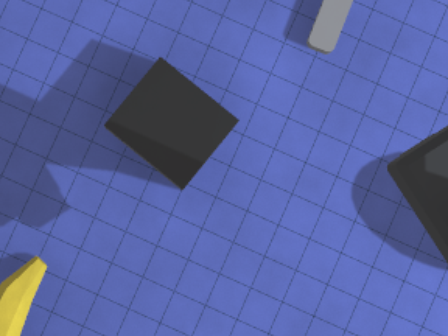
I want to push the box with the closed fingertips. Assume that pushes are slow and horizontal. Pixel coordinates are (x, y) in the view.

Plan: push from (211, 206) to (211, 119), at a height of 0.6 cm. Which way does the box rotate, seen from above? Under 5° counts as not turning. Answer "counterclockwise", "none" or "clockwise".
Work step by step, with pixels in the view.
In the view, it goes mostly up.
The center of mass is at (171, 124).
The push's line passes right of the center of mass.
Pushing up, right of the center of mass, turns it counterclockwise.
Answer: counterclockwise
